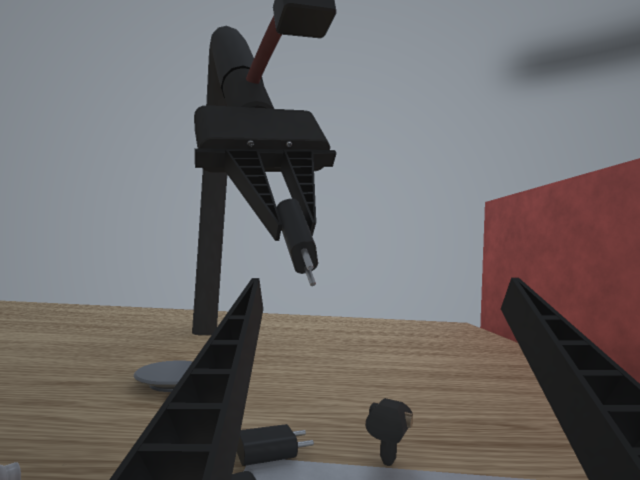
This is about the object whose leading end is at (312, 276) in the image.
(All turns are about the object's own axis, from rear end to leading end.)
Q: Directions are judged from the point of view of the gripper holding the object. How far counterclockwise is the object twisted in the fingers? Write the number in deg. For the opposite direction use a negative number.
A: -17
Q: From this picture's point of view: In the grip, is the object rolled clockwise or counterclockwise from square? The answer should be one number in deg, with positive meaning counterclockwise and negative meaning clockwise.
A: 17
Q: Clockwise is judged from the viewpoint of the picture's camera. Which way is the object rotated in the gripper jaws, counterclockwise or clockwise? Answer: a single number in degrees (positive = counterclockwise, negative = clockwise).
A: 17
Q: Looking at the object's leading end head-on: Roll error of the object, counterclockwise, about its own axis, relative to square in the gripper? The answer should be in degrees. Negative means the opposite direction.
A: 17
